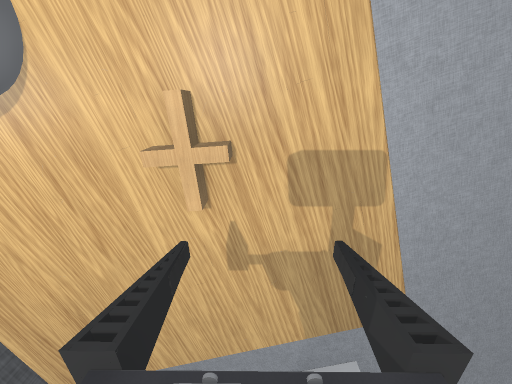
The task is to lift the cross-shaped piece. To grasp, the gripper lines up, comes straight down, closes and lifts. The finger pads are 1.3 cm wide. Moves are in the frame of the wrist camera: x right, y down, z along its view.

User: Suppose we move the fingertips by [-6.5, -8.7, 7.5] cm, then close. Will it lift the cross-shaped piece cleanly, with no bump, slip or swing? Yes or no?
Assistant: No

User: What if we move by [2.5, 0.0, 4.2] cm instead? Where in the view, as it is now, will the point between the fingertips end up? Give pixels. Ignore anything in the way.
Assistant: [288, 236]

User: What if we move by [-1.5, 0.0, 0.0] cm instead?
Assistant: [239, 248]

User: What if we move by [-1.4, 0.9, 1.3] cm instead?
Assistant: [242, 256]

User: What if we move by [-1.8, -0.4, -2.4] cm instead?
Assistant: [230, 253]

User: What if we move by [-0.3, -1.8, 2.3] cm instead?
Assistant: [257, 219]

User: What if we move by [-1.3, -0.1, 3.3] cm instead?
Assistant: [245, 237]

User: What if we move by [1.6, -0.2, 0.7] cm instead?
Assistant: [282, 243]
